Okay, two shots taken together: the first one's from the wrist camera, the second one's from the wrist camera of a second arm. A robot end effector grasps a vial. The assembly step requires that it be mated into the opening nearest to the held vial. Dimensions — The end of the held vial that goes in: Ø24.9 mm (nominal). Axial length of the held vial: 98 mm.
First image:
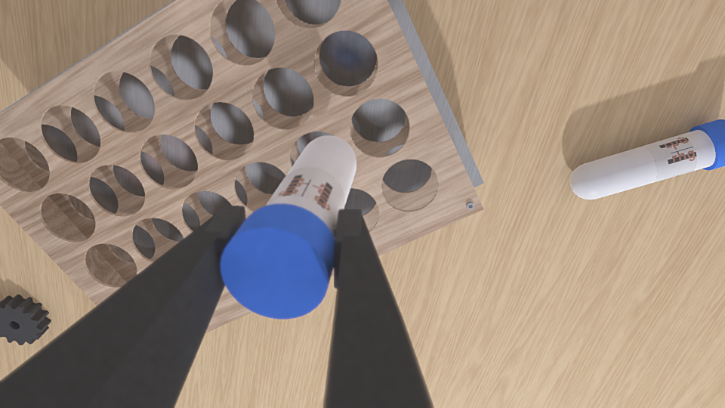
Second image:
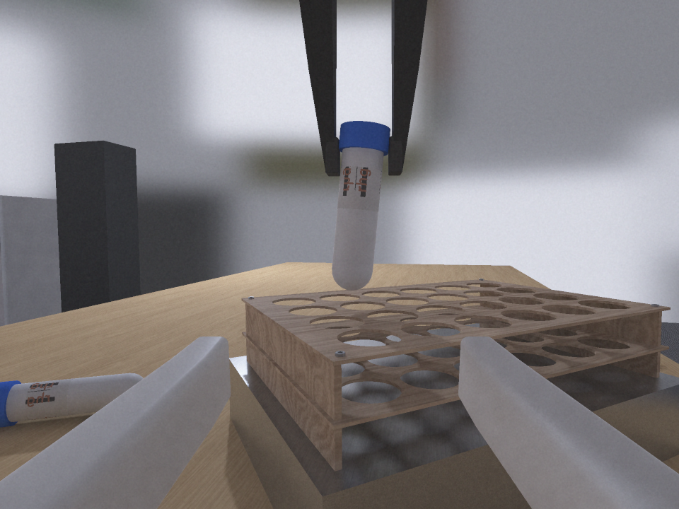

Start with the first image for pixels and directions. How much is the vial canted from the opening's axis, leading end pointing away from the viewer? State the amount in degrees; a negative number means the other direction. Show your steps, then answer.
If it were straight, the vial would be seen about 19° from end-on
It's seen about 22° from end-on
Its tail end leans 22 - 19 = 3° away from the viewer, so its leading end points toward the viewer
Answer: -3
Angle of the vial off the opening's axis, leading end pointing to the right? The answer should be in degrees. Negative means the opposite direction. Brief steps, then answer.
Leading end at [333, 154]
50 mm back along its center line: [310, 200]
If it were straight, that would be at [323, 199]
The difference has a component of 12.3 px to the left
At about 2.74 px/mm, that's 12.3 / 2.74 = 4.5 mm
Its tail end leans asin(4.5 / 50) = 5° that way, so its leading end points to the right
Answer: 5
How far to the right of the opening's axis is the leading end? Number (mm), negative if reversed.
5.9
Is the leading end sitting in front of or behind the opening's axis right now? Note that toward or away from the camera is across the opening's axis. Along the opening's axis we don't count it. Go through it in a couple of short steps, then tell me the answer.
The first image: leading end at [333, 154], opening at [319, 159]
The second image: leading end at [350, 289], opening at [363, 305]
Let g be the gap along the axis, d the offset away from the first image's camera, and s the offset to the right in the first image
s ≈ 5.9 mm
In the first image it looks -4.1 mm out along the axis: 0.35 g + 0.94 d - 0.04 s = -4.1
In the second image it looks 9.4 mm out along the axis: 0.98 g + 0.18 d + 0.05 s = 9.4
Solving: g = 10.8 mm, d = -8.1 mm
Answer: in front
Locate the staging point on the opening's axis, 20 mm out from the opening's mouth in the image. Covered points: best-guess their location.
[314, 174]
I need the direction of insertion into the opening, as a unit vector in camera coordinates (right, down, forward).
[0.01, -0.43, 0.90]
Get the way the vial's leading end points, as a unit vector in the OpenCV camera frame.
[0.11, -0.43, 0.89]
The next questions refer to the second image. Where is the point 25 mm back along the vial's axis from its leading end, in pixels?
[354, 249]
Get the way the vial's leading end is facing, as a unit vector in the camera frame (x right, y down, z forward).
[-0.09, 0.99, 0.05]
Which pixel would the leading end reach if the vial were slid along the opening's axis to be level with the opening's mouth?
[350, 307]
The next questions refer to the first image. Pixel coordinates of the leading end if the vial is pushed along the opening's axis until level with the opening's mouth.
[334, 147]
